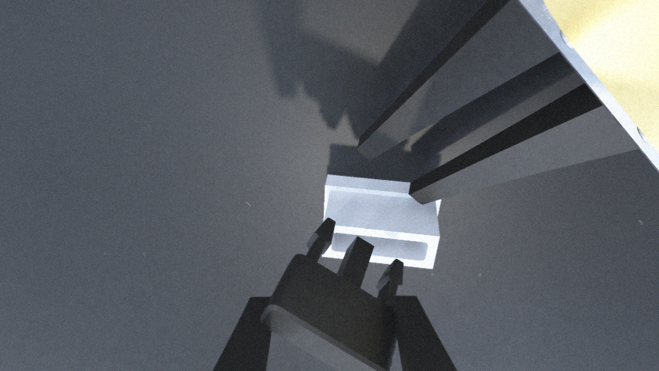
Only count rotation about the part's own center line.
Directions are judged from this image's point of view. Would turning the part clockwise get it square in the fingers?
no

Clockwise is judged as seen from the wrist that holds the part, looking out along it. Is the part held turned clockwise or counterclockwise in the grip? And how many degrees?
clockwise, 27 degrees

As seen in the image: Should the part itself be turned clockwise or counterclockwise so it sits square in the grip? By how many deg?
counterclockwise, 27 degrees

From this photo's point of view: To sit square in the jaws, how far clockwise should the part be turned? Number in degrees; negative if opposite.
-27
